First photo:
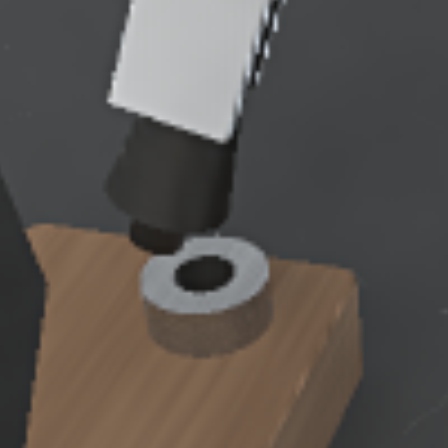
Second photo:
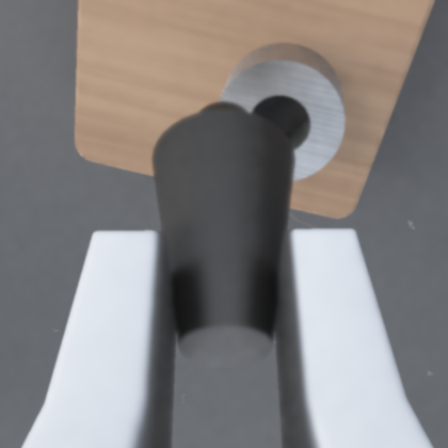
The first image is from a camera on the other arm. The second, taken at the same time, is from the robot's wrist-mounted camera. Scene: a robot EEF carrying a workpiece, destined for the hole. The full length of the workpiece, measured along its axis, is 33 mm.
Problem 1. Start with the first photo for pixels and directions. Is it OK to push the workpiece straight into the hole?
Not yet. Swing the workpiece's rear end 21° left, pivoting on its tip. Move the workpiece 6.5 mm right and 5.4 mm away from the camera. Then guide it straight in.
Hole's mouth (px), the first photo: (204, 273)
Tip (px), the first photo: (155, 240)
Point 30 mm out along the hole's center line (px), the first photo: (182, 106)
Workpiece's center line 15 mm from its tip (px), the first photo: (180, 153)
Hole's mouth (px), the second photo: (279, 125)
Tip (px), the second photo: (223, 124)
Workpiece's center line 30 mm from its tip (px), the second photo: (225, 320)
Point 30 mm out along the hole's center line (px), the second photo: (262, 233)
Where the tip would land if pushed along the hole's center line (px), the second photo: (233, 93)
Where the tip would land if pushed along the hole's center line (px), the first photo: (164, 301)
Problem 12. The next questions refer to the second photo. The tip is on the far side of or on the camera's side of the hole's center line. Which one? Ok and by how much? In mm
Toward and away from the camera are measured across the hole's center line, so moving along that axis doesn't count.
Camera's side, 3.1 mm
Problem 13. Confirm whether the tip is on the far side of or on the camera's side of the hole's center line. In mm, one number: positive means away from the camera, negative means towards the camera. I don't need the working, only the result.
-3.1
